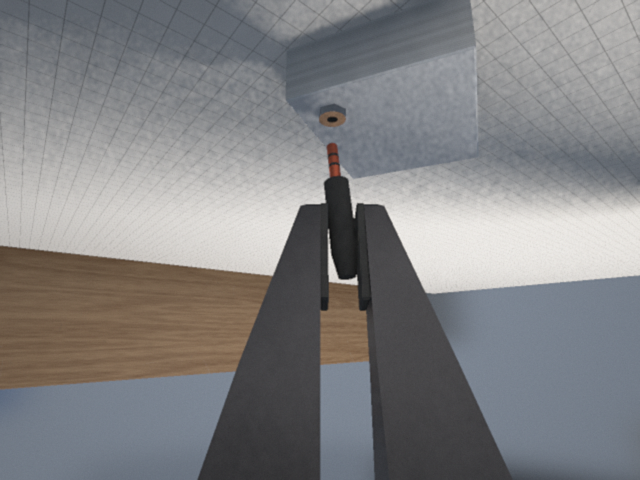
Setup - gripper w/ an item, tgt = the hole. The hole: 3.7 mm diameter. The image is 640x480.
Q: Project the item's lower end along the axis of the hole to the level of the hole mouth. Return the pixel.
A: (331, 114)
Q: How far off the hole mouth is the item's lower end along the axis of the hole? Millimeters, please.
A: 11.0 mm
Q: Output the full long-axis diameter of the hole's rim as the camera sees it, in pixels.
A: 11 px
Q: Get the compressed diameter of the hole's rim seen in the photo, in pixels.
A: 6 px
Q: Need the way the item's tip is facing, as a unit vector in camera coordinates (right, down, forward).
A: [-0.08, -0.92, 0.39]
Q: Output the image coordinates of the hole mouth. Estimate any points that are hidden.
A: (332, 119)
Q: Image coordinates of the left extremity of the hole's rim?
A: (326, 119)
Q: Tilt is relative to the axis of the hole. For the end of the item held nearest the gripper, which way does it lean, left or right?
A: right
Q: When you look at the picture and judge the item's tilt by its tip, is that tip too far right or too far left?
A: The tip is too far left.
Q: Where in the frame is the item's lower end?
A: (331, 145)
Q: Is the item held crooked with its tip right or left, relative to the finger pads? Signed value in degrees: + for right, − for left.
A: -4.8
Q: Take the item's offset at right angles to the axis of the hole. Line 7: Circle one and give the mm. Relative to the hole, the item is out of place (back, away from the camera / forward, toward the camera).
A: Forward, toward the camera, 2.8 mm
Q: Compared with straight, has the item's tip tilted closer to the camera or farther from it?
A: Farther from the camera.
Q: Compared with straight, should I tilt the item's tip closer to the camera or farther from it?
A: Closer to the camera.
